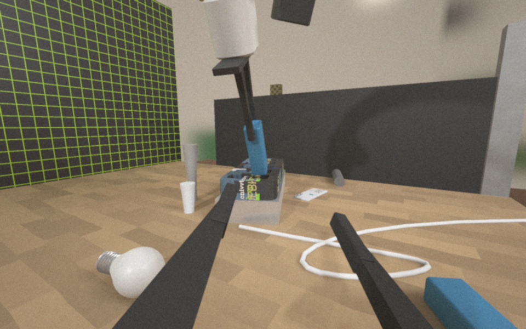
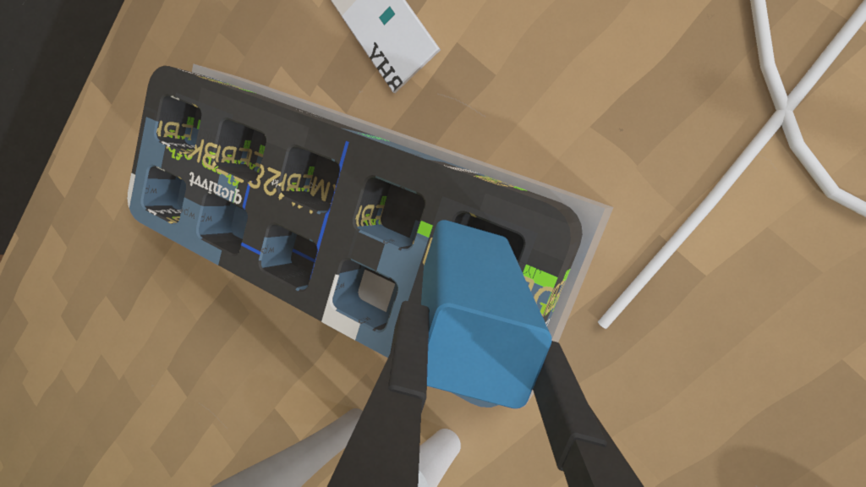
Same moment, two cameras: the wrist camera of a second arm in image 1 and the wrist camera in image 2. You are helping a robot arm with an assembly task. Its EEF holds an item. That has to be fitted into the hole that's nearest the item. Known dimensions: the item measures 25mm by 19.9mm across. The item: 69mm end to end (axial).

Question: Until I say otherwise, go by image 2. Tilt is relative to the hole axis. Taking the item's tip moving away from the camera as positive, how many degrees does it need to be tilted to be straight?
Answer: -20°
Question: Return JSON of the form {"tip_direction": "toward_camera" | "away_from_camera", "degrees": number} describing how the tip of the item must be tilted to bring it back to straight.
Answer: {"tip_direction": "toward_camera", "degrees": 20}
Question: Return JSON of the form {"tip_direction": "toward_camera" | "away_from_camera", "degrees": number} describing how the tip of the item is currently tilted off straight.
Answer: {"tip_direction": "away_from_camera", "degrees": 20}
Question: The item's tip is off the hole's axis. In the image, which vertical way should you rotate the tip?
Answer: Down
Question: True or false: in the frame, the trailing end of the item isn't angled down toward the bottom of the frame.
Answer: False
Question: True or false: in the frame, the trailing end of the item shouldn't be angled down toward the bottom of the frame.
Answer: True
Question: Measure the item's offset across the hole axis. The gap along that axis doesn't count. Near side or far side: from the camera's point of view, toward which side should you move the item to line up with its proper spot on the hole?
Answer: Near side
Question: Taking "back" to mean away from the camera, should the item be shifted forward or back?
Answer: forward
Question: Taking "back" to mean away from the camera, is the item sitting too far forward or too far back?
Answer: too far back
